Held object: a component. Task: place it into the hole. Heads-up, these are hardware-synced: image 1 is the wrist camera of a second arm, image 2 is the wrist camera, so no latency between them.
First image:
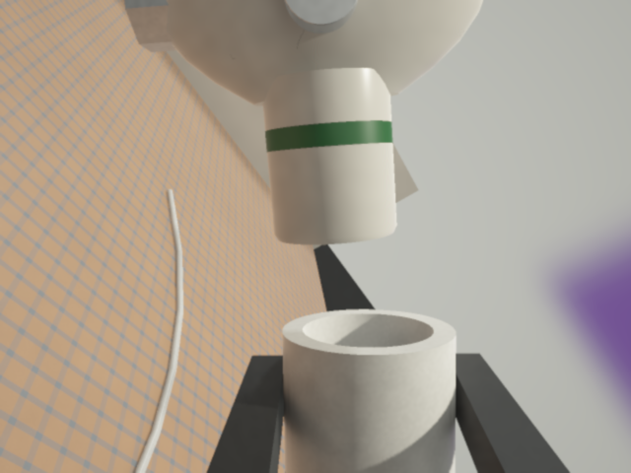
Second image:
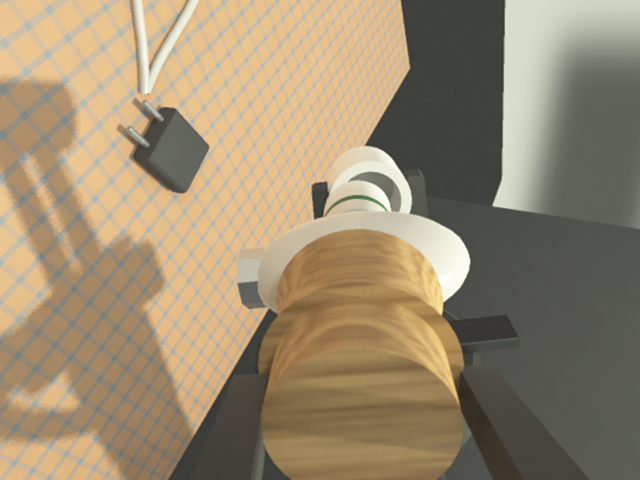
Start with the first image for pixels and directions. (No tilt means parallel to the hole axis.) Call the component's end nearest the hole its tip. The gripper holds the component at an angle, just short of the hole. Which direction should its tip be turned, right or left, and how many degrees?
Left, 3 degrees
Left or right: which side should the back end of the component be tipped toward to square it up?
Right
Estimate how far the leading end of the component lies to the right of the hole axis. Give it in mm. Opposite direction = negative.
-5.3
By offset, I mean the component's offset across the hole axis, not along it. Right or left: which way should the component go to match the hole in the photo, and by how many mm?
Right, 5.3 mm
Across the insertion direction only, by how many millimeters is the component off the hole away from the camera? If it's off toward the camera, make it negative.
+1.8 mm
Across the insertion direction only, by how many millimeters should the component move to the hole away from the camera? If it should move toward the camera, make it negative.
-1.8 mm
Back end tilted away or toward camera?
toward
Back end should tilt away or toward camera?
away
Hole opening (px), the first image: [367, 328]
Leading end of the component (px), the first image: [335, 234]
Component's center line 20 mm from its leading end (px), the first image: [327, 115]
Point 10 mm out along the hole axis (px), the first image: [367, 269]
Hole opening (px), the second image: [370, 202]
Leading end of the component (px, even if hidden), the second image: [357, 210]
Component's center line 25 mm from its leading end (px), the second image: [357, 243]
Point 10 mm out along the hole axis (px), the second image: [372, 210]
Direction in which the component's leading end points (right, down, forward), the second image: [0.06, -0.41, 0.91]
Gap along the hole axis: 15.9 mm
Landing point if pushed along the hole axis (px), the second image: [354, 198]
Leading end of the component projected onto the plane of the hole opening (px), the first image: [336, 325]
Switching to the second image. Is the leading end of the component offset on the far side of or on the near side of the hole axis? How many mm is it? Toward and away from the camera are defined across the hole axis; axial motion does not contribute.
2.8 mm to the near side
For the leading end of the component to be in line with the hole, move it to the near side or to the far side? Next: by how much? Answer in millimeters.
2.8 mm to the far side
